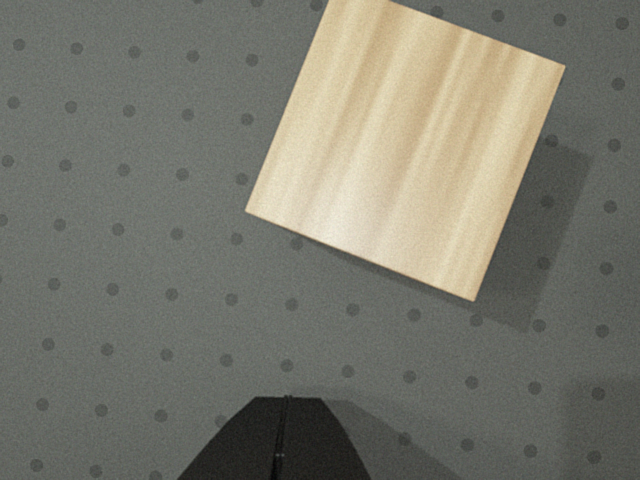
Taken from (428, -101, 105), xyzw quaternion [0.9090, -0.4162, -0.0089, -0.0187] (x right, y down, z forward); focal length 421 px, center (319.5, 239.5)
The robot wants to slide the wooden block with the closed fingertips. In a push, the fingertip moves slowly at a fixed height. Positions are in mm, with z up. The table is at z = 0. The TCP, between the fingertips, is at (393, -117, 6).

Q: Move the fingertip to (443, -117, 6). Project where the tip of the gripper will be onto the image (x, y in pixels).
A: (428, 248)

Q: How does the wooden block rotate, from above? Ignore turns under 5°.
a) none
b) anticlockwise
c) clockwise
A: b
